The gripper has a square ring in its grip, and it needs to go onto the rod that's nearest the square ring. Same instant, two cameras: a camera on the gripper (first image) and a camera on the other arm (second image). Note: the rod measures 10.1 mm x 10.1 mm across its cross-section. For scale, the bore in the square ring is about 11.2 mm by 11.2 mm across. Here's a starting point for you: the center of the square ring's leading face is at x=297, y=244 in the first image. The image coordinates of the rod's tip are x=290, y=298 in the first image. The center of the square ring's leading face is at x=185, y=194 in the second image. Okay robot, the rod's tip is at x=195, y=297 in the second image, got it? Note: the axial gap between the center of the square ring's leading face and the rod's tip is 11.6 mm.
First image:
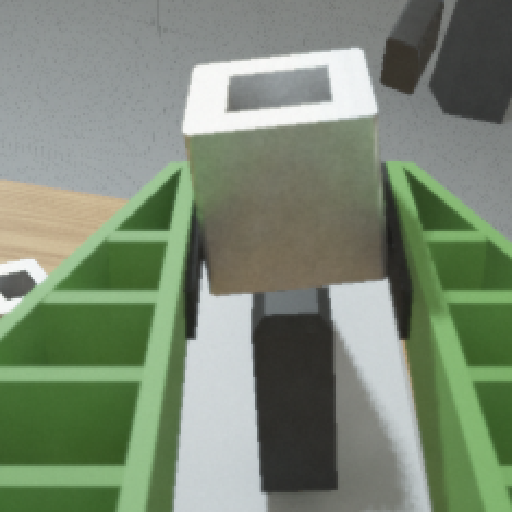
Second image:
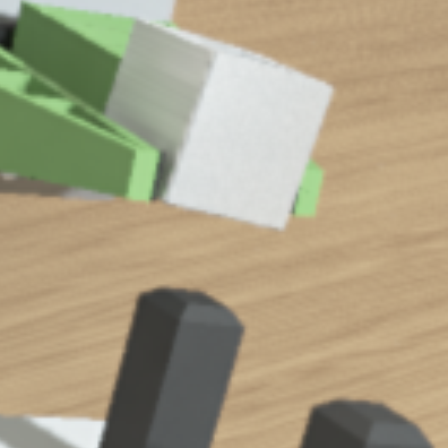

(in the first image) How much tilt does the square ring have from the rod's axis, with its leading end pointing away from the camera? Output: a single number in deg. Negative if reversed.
-2
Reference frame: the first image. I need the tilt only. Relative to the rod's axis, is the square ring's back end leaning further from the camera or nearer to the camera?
Further
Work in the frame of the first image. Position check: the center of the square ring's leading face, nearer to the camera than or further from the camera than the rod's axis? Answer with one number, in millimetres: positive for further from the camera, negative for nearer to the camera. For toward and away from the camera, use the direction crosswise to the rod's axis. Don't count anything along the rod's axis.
-6
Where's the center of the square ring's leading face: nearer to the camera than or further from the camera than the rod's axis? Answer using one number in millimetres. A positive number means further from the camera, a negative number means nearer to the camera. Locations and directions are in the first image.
-6
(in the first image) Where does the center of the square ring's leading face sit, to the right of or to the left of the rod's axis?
Right
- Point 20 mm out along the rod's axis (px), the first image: x=284, y=154
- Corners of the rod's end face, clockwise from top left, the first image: x=264, y=284, x=315, y=282, x=318, y=312, x=264, y=314
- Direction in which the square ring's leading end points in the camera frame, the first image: [0.12, 0.90, 0.42]
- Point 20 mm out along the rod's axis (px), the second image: x=236, y=145
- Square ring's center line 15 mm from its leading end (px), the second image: x=223, y=83
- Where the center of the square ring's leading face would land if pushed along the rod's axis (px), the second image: x=162, y=280
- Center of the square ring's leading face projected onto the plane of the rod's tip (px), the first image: x=300, y=328
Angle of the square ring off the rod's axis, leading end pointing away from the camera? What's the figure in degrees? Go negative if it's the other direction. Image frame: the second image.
-1
